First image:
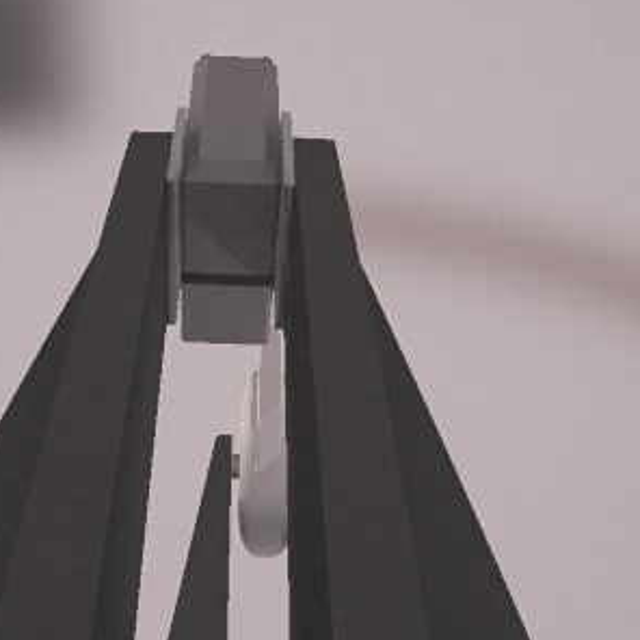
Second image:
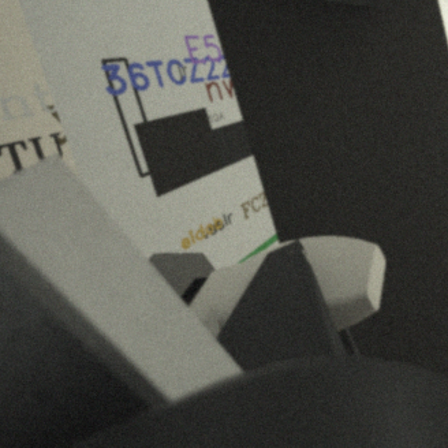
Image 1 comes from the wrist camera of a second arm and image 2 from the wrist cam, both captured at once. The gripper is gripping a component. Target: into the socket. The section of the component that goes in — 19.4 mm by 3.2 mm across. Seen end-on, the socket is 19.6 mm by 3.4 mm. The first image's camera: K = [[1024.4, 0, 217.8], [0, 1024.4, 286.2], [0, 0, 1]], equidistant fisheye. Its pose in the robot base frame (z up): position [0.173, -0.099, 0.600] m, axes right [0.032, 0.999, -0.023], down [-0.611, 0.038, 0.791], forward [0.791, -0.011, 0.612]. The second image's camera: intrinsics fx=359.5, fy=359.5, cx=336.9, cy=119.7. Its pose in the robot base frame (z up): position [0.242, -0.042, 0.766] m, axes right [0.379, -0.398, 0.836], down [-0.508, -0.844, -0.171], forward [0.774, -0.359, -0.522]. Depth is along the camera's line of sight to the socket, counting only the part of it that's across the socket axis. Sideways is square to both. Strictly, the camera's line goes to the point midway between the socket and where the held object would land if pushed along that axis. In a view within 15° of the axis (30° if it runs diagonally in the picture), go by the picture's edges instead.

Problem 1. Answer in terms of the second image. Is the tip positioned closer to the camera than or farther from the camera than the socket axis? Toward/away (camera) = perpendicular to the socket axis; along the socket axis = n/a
closer

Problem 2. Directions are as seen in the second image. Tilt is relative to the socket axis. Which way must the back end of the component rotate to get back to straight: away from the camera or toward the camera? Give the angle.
Toward the camera, 2°

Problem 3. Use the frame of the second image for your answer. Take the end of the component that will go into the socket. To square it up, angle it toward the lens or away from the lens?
Away from the lens

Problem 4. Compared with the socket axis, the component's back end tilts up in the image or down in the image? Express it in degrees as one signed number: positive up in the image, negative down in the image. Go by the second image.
8

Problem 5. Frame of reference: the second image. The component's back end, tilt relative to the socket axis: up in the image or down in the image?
up
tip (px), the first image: (270, 365)
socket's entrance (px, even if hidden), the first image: (227, 273)
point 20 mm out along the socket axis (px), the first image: (222, 387)
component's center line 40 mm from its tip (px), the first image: (265, 517)
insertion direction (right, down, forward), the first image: [0.03, -0.77, -0.64]
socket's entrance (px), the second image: (180, 306)
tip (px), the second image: (201, 297)
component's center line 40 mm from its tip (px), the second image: (359, 277)
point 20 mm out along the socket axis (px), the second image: (236, 312)
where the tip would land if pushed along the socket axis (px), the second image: (163, 294)
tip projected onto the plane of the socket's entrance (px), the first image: (277, 281)
